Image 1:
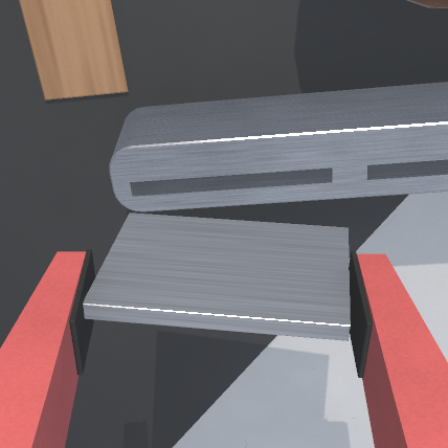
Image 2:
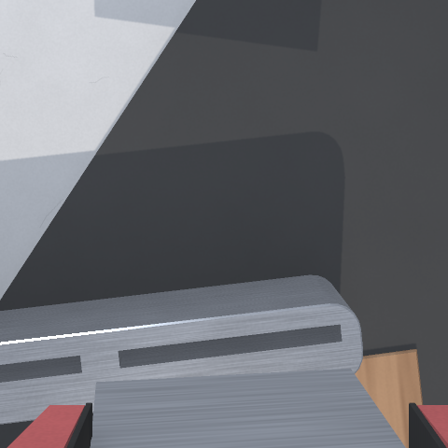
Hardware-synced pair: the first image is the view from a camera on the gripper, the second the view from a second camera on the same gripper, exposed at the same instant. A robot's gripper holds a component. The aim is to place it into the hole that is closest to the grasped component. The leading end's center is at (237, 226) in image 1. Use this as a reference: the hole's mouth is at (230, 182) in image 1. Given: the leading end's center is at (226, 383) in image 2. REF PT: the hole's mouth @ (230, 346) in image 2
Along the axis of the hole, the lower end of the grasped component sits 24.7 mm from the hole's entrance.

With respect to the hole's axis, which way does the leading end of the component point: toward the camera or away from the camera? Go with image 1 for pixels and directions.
Away
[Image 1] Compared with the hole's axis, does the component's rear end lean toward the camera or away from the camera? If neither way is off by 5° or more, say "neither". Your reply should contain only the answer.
neither
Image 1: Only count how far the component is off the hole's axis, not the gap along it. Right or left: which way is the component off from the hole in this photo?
It's off to the right.
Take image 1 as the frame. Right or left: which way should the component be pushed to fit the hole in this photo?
It should be pushed to the left.
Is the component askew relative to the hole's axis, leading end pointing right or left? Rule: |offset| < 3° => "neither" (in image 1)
Right
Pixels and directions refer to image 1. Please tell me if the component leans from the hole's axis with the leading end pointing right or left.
Right
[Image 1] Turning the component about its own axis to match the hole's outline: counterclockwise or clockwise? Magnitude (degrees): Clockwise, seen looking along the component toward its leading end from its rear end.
Counterclockwise, 6°
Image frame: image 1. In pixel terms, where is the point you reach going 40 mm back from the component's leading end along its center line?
(217, 304)
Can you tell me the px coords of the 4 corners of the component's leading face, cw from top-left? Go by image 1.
(129, 212), (348, 227), (346, 241), (130, 226)
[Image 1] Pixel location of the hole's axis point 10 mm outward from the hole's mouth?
(229, 198)
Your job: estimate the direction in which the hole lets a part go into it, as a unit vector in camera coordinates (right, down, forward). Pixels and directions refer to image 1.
[0.05, -0.61, 0.79]
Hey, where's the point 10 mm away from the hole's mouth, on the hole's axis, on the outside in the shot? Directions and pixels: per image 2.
(233, 360)
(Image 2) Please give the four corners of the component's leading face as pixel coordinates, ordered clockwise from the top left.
(96, 381), (350, 367), (349, 384), (96, 399)
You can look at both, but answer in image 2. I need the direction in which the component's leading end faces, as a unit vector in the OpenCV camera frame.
[-0.12, -0.10, 0.99]
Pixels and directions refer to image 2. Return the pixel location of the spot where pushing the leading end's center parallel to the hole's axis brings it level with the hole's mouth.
(220, 344)
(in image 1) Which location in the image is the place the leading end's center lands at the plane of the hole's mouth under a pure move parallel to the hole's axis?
(239, 184)
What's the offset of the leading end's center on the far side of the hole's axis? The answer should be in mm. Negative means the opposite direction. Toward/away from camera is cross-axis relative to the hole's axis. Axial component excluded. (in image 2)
-1
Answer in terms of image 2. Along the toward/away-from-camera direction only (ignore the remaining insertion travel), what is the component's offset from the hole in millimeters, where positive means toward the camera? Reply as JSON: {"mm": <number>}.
{"mm": 1}
